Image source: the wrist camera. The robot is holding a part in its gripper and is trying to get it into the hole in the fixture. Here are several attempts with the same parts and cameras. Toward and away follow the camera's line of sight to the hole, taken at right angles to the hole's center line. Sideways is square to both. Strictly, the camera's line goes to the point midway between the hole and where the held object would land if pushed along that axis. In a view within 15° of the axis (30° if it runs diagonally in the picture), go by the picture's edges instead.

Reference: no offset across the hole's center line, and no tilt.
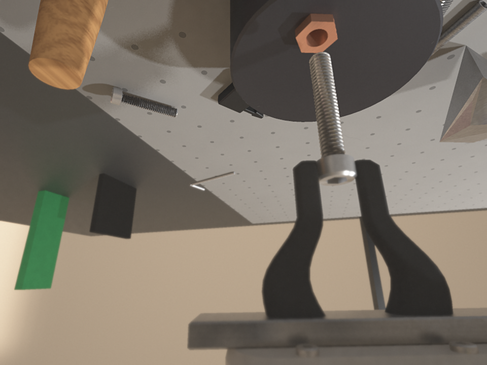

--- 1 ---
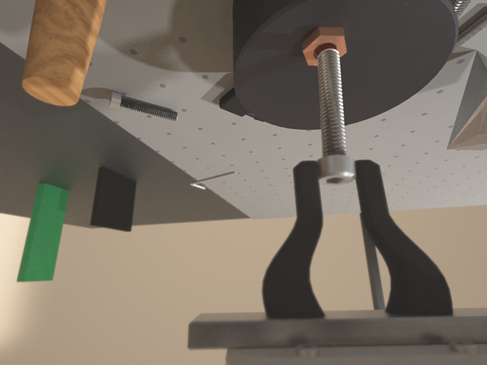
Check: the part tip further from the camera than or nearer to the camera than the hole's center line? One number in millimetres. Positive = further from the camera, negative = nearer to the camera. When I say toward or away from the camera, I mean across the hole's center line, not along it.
1.0

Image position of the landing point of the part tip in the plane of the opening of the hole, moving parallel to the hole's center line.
[327, 52]

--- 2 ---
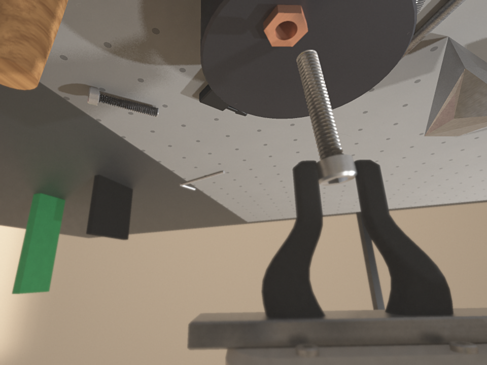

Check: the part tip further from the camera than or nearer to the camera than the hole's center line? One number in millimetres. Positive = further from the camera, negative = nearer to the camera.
4.9

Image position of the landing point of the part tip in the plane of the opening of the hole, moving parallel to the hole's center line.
[303, 36]
